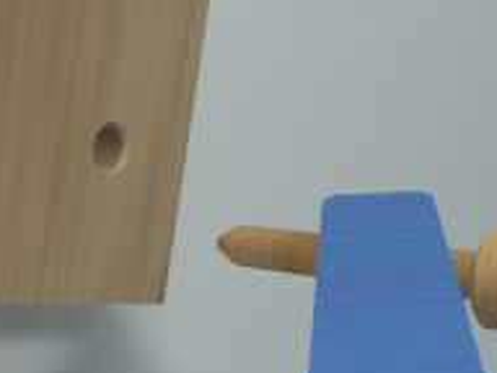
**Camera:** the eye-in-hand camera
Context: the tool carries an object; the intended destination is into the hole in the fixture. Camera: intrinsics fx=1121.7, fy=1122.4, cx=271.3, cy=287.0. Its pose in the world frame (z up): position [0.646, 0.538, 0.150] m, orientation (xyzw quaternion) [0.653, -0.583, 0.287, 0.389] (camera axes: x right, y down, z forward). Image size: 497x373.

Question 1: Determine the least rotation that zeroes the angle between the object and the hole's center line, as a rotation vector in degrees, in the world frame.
[3, -3, 0]

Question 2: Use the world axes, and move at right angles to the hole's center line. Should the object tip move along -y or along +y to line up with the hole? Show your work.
Move down in the image ≈ -9.9 mm, along [-1.00, 0.02, 0.00]
Move farther from the camera ≈ -12.9 mm, along [-0.02, -1.00, 0.00]
y: -9.9 × 0.02 + -12.9 × -1.0 = 12.7 mm
Answer: +y

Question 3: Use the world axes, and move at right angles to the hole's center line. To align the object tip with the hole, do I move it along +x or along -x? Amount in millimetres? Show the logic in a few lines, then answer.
Move down in the image ≈ -9.9 mm, along [-1.00, 0.02, 0.00]
Move farther from the camera ≈ -12.9 mm, along [-0.02, -1.00, 0.00]
x: -9.9 × -1.0 + -12.9 × -0.02 = 10.2 mm
Answer: 10.2 mm +x

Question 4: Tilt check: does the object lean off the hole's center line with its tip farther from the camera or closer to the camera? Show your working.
If it were straight, the object would be seen about 55° from end-on
It's seen about 52° from end-on
Its back end leans 55 - 52 = 3° closer to the camera, so its tip points farther from the camera
Answer: Farther

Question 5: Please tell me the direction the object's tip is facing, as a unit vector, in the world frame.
[-0.05, -0.04, -1.00]

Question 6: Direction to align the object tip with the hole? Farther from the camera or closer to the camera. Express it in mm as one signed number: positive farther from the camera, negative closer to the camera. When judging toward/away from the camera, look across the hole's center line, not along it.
-12.9

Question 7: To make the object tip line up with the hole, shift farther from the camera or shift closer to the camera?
Closer

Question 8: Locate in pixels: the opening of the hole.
(111, 148)

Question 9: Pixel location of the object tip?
(221, 242)

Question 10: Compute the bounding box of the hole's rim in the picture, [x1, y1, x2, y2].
[96, 126, 126, 170]

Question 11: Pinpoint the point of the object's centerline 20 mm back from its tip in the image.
(345, 259)

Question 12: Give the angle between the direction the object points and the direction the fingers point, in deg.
61

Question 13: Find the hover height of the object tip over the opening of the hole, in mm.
10.6

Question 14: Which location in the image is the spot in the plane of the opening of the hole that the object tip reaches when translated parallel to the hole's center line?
(160, 231)

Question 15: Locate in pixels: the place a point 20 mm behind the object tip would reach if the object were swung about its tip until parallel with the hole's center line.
(348, 266)

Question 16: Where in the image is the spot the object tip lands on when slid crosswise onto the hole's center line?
(175, 157)
